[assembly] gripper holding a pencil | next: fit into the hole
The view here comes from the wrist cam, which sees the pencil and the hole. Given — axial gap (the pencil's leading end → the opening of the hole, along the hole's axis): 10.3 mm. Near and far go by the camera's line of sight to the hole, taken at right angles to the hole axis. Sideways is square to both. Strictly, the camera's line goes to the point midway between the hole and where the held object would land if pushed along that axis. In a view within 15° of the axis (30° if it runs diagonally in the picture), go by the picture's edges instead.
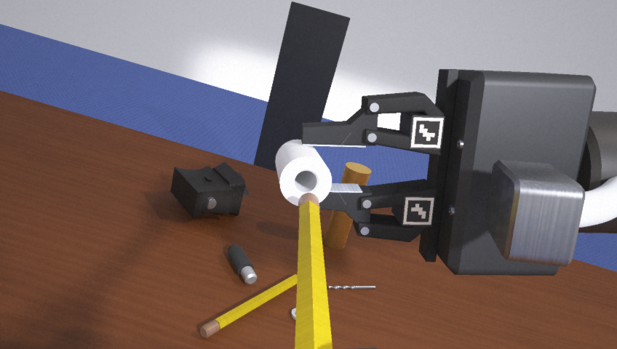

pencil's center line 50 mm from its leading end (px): [310, 249]
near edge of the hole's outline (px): [301, 172]

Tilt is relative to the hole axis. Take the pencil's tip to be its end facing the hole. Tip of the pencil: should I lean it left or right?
Left.

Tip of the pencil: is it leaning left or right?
Right.

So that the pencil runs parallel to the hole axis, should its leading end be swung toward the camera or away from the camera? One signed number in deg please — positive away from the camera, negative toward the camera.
-2.8

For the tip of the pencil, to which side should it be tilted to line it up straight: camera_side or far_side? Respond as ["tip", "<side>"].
["tip", "camera_side"]
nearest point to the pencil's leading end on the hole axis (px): [308, 188]
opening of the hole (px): [306, 182]
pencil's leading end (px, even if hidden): [308, 201]

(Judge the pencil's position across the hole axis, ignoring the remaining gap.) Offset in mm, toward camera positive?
-5.6 mm
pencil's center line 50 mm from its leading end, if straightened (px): [327, 250]

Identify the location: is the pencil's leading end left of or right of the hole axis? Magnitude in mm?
left, 2.1 mm

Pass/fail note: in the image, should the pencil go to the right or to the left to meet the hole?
To the right
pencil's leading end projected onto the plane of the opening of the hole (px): [306, 194]
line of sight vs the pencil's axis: 18.1°
